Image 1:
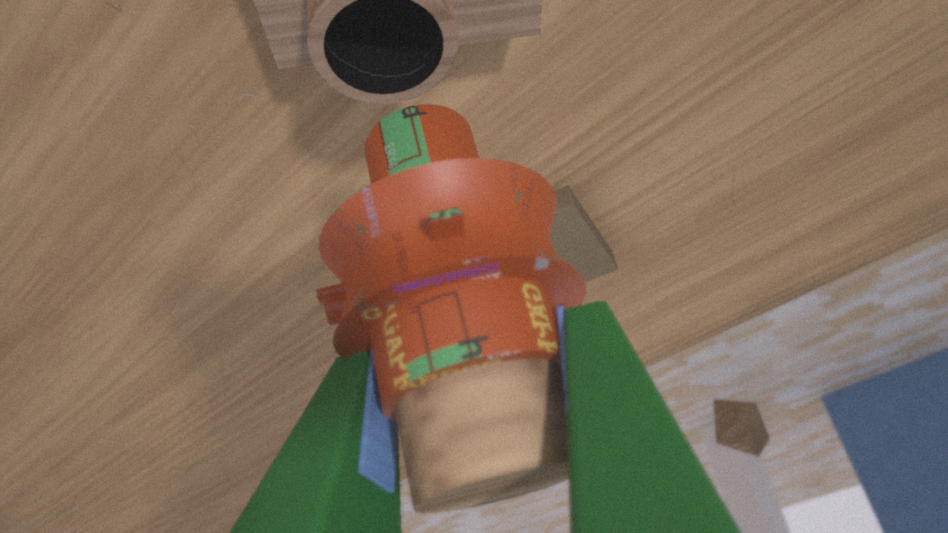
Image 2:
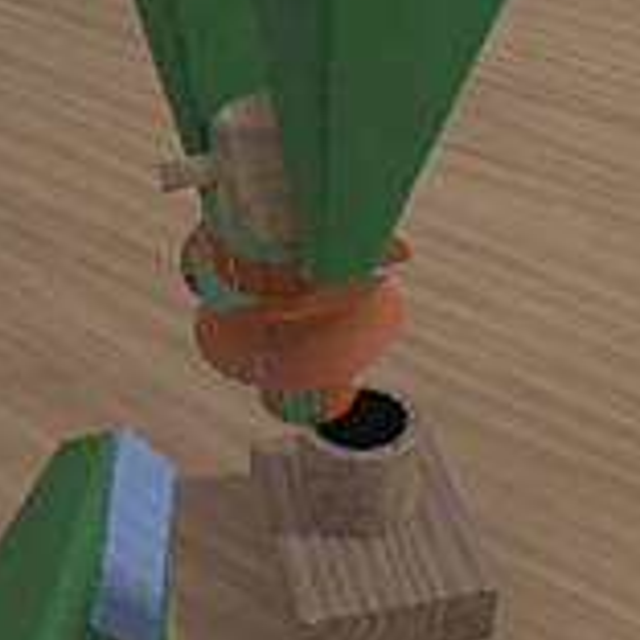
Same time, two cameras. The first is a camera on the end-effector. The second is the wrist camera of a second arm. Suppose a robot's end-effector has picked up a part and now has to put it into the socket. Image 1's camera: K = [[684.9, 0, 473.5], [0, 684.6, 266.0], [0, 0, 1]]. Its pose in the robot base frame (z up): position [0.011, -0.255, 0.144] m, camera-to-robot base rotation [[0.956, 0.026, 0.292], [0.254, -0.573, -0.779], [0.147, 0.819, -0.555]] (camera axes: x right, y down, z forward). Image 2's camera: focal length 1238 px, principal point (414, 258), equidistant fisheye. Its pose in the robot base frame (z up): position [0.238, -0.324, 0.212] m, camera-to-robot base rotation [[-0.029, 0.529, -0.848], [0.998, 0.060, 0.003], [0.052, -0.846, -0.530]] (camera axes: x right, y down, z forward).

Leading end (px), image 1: (417, 139)
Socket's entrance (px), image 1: (384, 48)
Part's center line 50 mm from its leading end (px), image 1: (480, 394)
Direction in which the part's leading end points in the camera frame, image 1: [-0.23, -0.86, 0.45]
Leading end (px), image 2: (307, 392)
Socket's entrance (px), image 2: (359, 418)
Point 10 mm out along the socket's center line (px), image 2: (360, 381)
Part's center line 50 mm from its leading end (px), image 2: (282, 194)
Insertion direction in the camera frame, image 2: [-0.05, 0.85, 0.53]
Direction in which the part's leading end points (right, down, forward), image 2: [0.04, 0.79, 0.62]
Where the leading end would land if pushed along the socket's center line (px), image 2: (307, 435)
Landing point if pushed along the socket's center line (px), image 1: (411, 96)
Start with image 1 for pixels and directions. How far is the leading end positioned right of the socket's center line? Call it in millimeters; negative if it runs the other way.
3.9
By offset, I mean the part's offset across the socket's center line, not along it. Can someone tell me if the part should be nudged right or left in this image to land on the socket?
It should be nudged left.
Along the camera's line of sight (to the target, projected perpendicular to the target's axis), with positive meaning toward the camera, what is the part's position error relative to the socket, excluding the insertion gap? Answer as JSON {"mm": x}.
{"mm": -12.1}
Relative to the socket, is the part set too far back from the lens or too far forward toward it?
Too far back from the lens, 12.1 mm.
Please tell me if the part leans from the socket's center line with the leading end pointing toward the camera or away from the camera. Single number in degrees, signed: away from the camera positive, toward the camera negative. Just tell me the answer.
-6.5
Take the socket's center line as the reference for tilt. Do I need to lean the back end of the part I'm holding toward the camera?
Yes.
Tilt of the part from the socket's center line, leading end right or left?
Left
